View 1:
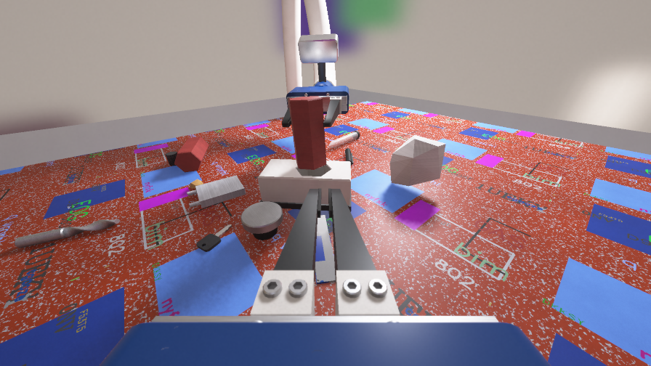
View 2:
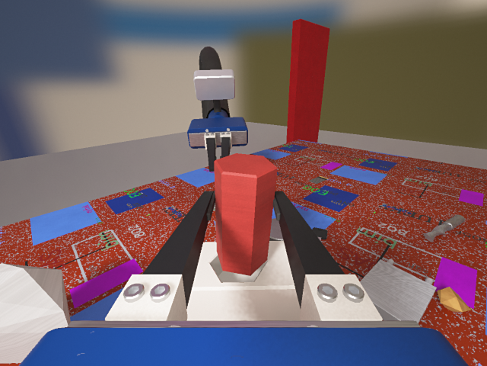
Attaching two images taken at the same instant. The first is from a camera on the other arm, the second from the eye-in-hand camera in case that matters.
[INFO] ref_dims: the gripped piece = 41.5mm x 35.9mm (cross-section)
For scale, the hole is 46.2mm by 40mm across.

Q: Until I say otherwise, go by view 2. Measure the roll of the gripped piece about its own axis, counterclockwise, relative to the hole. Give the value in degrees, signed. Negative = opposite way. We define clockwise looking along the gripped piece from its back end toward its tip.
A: -11
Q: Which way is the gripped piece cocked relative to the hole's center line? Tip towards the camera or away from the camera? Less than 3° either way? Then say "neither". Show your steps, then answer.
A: Tip at (241, 256)
50 mm back along its center line: (243, 203)
If it were straight, that would be at (239, 201)
The difference has a component of 2.1 px towards the camera
At about 0.67 px/mm, that's 2.1 / 0.67 = 3.1 mm
Its back end leans asin(3.1 / 50) = 4° that way, so its tip points away from the camera
=> Away
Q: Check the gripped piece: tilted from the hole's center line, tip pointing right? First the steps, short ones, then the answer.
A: Tip at (241, 256)
50 mm back along its center line: (243, 203)
If it were straight, that would be at (239, 201)
The difference has a component of 3.9 px right
At about 1.42 px/mm, that's 3.9 / 1.42 = 2.7 mm
Its back end leans asin(2.7 / 50) = 3° that way, so its tip points left
=> No
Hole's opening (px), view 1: (313, 168)
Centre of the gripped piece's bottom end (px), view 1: (311, 164)
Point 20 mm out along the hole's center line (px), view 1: (312, 154)
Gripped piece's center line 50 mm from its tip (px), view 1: (307, 125)
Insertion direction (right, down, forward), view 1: [0.01, 0.86, 0.51]
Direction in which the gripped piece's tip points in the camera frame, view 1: [0.06, 0.89, 0.45]
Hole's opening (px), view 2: (238, 261)
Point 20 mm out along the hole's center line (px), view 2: (237, 241)
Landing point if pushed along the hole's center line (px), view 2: (241, 261)
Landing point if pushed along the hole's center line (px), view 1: (311, 168)
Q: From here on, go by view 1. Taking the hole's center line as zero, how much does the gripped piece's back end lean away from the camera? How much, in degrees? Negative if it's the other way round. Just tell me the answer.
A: 4
